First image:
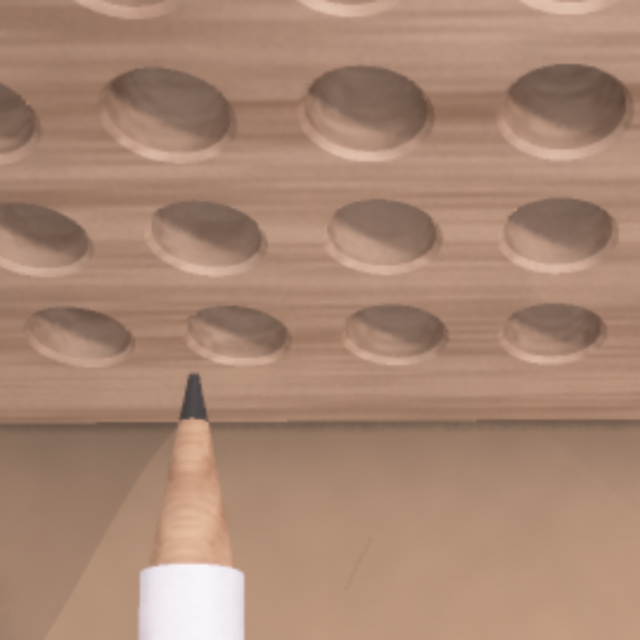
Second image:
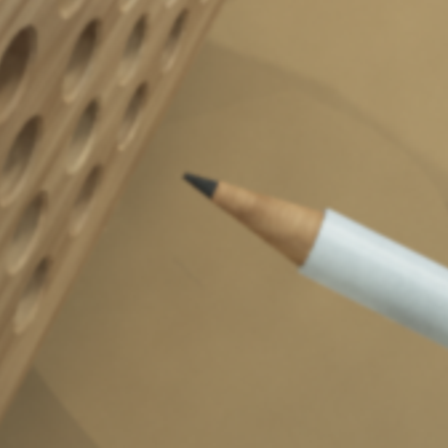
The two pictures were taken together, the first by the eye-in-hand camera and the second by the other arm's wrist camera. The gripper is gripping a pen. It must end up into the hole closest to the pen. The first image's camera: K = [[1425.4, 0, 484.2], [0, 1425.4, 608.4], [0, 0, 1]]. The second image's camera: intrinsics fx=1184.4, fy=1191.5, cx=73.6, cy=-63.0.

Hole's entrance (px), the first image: (206, 239)
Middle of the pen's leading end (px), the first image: (194, 374)
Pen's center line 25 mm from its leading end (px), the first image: (191, 624)
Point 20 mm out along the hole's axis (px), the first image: (191, 410)
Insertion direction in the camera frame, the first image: [0.00, -0.93, 0.38]
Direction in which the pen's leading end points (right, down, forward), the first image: [-0.03, -0.98, 0.18]
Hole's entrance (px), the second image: (84, 135)
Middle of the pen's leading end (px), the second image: (183, 175)
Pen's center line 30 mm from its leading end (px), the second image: (376, 272)
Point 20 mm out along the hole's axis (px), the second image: (209, 185)
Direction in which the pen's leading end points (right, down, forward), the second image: [-0.89, -0.42, 0.16]
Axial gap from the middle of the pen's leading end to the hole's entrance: 16.0 mm
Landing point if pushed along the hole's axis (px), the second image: (84, 135)
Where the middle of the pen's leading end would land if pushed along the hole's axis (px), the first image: (206, 239)
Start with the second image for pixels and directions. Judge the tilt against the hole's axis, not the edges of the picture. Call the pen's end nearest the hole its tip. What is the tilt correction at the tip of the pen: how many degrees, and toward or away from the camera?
11° away from the camera
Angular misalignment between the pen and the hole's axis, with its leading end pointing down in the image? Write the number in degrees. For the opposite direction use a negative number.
-5
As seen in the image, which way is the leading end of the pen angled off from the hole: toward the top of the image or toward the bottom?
top
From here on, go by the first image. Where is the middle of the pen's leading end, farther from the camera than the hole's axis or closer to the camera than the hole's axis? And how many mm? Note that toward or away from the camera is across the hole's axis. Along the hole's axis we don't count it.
0.0 mm
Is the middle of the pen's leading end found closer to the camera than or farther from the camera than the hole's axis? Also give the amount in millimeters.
0.0 mm
